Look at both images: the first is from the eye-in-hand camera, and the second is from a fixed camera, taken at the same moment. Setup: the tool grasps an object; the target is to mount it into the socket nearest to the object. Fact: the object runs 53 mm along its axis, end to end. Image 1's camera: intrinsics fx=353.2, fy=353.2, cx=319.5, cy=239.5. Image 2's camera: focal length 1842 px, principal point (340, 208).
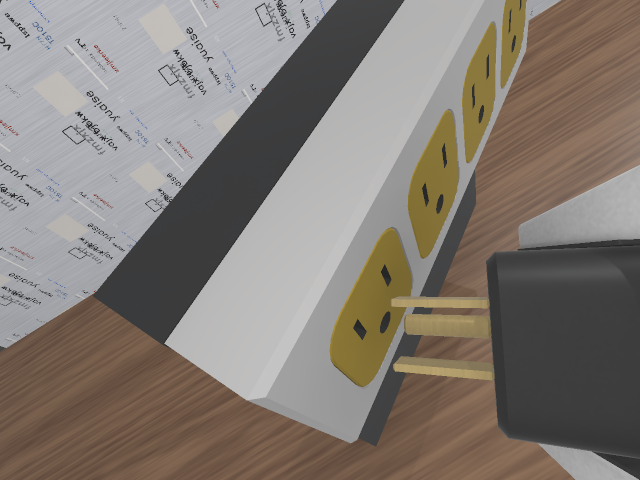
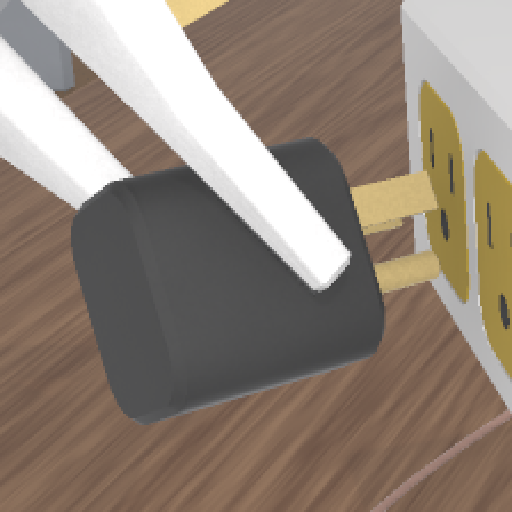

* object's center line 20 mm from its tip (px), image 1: (501, 332)
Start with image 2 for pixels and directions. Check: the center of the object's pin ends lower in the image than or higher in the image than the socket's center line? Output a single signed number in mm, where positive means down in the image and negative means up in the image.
+5.6
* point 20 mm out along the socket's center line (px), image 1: (477, 349)
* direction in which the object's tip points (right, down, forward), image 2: [0.86, -0.21, 0.46]
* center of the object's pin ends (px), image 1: (400, 328)
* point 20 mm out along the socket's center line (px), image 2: (320, 207)
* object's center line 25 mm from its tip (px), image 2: (287, 264)
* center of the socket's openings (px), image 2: (443, 190)
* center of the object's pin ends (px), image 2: (423, 229)
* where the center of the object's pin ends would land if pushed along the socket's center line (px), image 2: (444, 226)
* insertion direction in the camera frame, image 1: [-0.80, -0.23, 0.55]
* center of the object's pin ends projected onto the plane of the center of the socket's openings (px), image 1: (385, 322)
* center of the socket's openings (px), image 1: (379, 312)
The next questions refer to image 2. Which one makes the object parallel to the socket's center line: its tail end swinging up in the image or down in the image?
up
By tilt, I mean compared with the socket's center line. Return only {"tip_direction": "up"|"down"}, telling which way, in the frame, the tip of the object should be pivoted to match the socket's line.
{"tip_direction": "down"}
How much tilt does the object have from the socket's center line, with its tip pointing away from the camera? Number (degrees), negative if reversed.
+18
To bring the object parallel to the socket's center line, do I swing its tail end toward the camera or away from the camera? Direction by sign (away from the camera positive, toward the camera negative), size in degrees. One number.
+18
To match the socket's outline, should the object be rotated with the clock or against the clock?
with
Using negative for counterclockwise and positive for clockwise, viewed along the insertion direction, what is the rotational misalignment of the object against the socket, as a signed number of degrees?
-30°
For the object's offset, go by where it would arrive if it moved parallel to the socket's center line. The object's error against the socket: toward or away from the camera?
Away
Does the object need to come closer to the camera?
Yes.
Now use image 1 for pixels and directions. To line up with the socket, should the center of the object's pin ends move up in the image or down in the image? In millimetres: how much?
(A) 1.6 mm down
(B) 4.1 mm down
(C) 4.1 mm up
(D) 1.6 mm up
D
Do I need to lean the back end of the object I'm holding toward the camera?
Yes.
